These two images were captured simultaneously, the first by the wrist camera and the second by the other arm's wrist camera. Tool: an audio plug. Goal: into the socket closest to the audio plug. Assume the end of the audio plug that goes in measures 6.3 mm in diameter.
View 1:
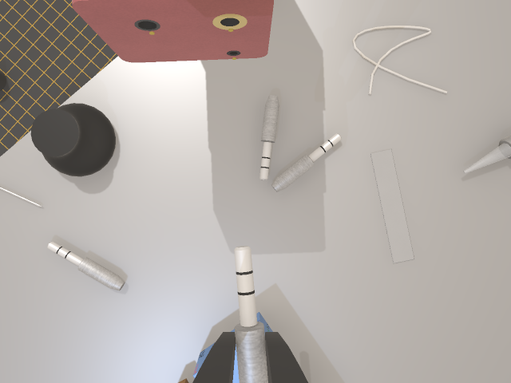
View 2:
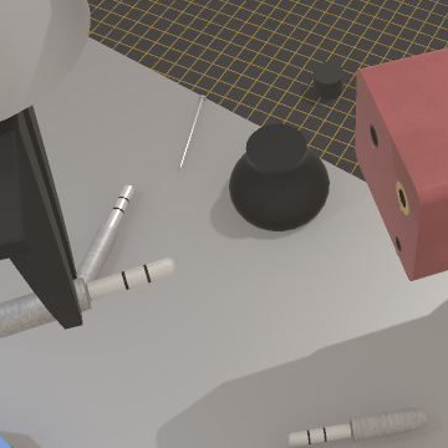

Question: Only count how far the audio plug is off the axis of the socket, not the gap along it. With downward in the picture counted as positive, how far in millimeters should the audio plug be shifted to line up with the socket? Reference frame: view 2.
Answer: -1.1 mm
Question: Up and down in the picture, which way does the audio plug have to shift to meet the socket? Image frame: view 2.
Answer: Up
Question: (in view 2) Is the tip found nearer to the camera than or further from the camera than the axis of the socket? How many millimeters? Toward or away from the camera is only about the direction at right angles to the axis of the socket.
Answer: Nearer, 0.8 mm
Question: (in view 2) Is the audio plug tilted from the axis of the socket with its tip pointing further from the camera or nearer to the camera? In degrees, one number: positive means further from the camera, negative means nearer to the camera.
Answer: 1.6
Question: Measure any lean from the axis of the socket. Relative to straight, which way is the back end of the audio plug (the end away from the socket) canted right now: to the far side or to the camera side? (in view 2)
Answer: Camera side
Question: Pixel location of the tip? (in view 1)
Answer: (242, 246)
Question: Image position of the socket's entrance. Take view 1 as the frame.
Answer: (229, 22)
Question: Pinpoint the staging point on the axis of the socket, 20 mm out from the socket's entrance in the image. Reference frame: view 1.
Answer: (232, 75)
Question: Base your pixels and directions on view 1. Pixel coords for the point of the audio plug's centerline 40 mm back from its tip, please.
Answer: (251, 352)
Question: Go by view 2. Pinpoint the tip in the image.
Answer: (174, 264)
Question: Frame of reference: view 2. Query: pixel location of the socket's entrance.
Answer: (402, 198)
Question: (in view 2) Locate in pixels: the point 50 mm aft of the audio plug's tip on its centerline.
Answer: (25, 312)
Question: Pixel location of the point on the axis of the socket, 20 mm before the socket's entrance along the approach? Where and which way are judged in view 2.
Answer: (350, 212)
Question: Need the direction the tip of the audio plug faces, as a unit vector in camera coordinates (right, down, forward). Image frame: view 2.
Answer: [0.92, -0.27, 0.27]
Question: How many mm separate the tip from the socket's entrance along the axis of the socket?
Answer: 84.5 mm
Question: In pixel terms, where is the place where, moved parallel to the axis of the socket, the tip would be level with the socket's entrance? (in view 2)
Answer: (403, 200)
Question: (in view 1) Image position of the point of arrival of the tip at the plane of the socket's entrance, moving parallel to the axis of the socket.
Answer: (233, 21)
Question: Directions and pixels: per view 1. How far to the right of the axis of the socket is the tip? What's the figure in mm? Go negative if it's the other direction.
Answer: 1.3
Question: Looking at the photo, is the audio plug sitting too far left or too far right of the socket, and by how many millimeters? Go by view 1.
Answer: Too far right, 1.3 mm
